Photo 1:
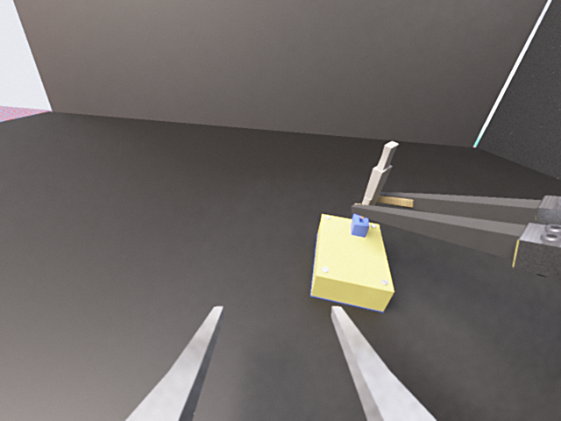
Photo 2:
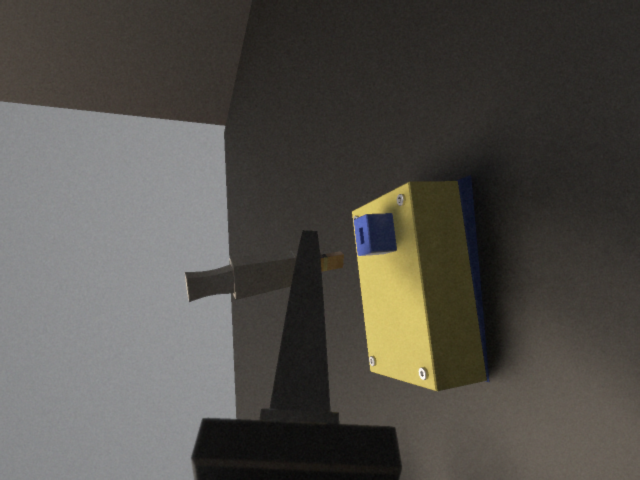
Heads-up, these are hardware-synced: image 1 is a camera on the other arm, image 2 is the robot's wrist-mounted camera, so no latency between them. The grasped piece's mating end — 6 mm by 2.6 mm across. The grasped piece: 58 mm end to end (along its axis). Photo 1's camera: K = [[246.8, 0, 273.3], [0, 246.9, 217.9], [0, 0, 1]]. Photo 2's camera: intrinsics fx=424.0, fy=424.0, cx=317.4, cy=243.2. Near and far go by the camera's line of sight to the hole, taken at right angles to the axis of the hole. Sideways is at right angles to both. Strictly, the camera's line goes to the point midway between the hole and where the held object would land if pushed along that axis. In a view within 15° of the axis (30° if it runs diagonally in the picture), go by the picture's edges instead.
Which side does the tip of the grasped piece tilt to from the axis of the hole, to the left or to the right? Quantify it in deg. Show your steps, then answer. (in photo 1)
Tip at (363, 216)
50 mm back along its center line: (386, 157)
If it were straight, that would be at (385, 154)
The difference has a component of 1.9 px to the right
At about 1.65 px/mm, that's 1.9 / 1.65 = 1.2 mm
Its rear end leans asin(1.2 / 50) = 1° that way, so its tip points to the left
Answer: Left, 1 degree

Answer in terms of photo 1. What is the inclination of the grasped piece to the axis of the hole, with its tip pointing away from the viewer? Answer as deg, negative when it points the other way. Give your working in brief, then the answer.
If it were straight, the grasped piece would be seen about 59° from end-on
It's seen about 54° from end-on
Its rear end leans 59 - 54 = 5° toward the viewer, so its tip points away from the viewer
Answer: 5

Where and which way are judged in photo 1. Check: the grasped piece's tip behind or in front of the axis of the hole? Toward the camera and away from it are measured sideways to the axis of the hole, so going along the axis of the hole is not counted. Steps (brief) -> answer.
Photo 1: tip at (363, 216), hole at (361, 220)
Photo 2: tip at (342, 259), hole at (361, 235)
Let g be the gap along the axis, d the offset away from photo 1's camera, and s the offset to the right in photo 1
s ≈ 0.9 mm
In photo 1 it looks 2.9 mm out along the axis: 0.85 g + 0.53 d = 2.9
In photo 2 it looks 8.8 mm across the axis (down is positive): -0.99 d + 0.11 s = 8.8
Solving: g = 8.9 mm, d = -8.8 mm
Answer: In front
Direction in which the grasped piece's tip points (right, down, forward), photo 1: [-0.05, 0.75, 0.65]
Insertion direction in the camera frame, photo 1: [-0.07, 0.81, 0.58]
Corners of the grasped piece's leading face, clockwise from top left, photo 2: (341, 251), (344, 254), (343, 267), (340, 264)
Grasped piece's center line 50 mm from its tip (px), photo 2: (212, 282)
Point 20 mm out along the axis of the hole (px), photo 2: (314, 238)
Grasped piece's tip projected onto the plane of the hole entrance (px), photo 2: (362, 257)
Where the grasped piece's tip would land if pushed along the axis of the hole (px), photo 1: (360, 226)
